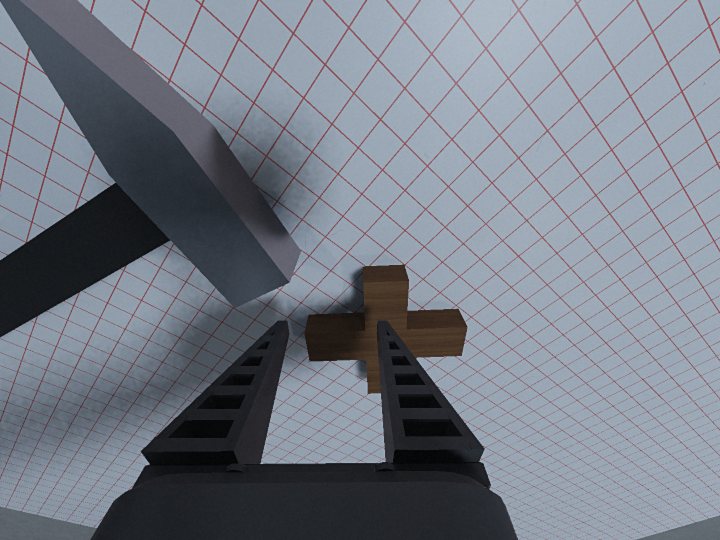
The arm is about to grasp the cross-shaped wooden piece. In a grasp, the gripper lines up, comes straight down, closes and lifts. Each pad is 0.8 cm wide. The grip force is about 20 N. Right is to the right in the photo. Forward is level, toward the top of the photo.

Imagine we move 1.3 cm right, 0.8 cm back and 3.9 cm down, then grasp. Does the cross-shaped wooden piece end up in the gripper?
No

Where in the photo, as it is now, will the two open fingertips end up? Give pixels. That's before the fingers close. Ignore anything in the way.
(326, 291) and (394, 291)

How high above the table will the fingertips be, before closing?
-0.5 cm
